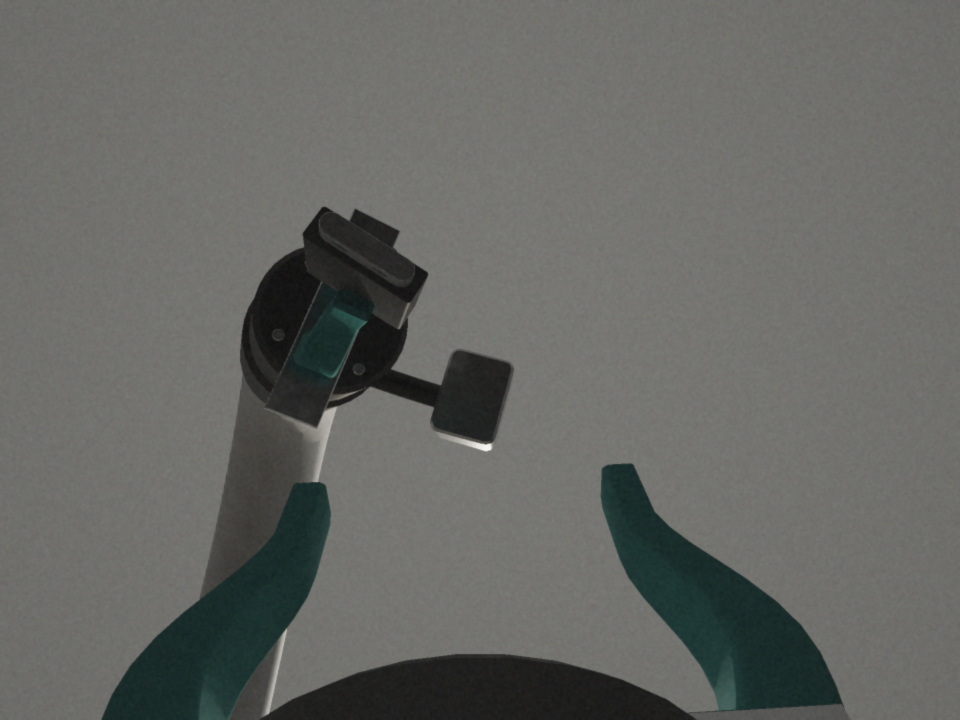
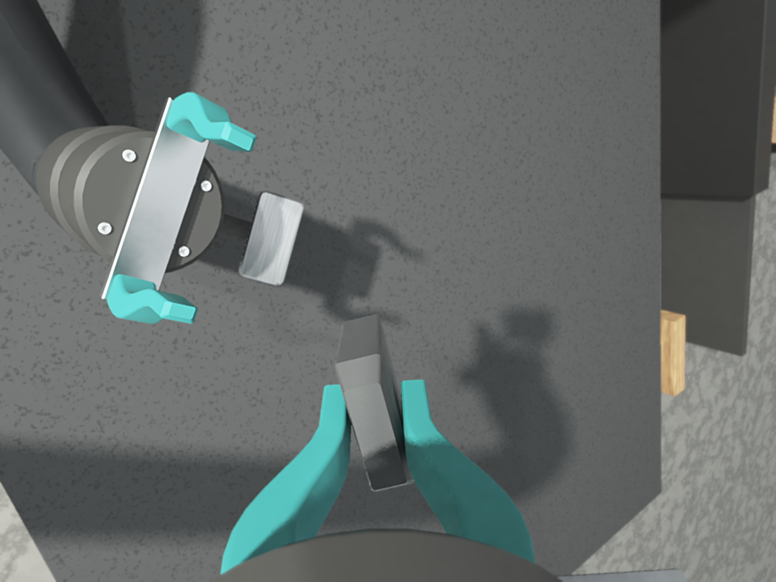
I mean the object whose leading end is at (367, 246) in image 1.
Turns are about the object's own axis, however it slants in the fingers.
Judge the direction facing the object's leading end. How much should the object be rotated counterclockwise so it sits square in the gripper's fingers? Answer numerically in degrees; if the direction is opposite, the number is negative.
11

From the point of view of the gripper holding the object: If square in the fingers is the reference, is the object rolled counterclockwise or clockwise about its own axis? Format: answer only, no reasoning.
counterclockwise
